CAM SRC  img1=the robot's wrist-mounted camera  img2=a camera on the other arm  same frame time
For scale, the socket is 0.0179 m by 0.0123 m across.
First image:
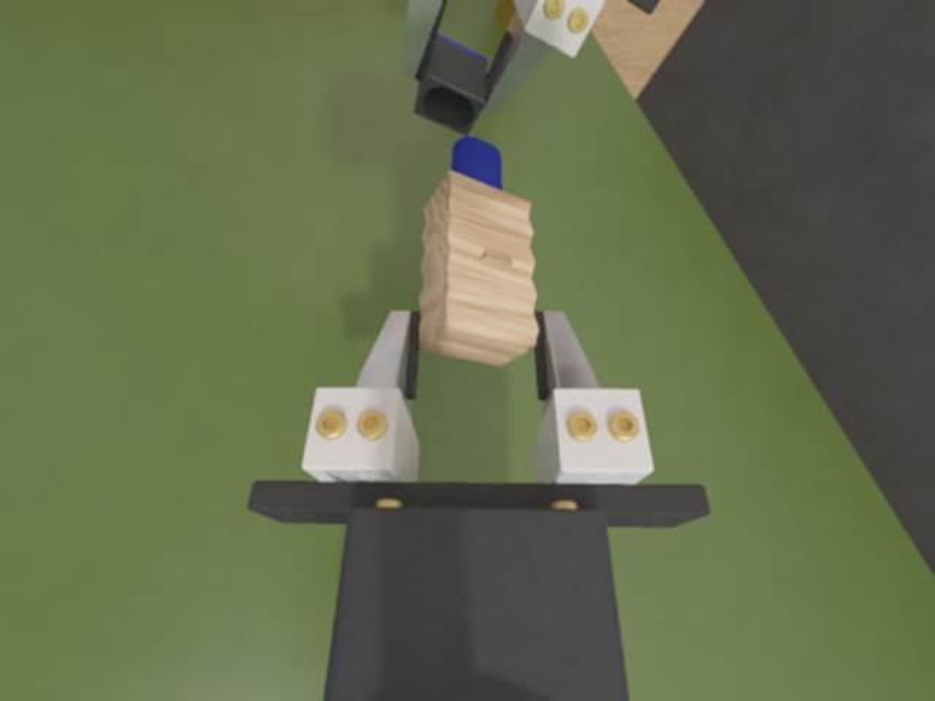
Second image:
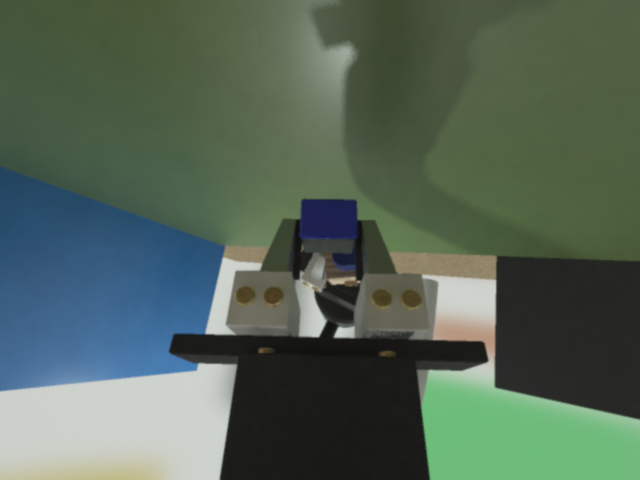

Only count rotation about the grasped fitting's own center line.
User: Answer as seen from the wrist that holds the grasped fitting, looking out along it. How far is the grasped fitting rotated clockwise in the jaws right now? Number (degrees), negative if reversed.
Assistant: 29.5

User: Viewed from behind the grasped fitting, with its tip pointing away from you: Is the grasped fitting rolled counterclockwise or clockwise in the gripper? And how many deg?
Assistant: clockwise, 29.5 degrees

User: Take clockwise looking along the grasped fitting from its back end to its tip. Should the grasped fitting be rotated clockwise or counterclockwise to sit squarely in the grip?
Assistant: counterclockwise

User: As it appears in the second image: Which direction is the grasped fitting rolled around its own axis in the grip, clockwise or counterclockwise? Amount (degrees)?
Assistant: counterclockwise, 29.5 degrees
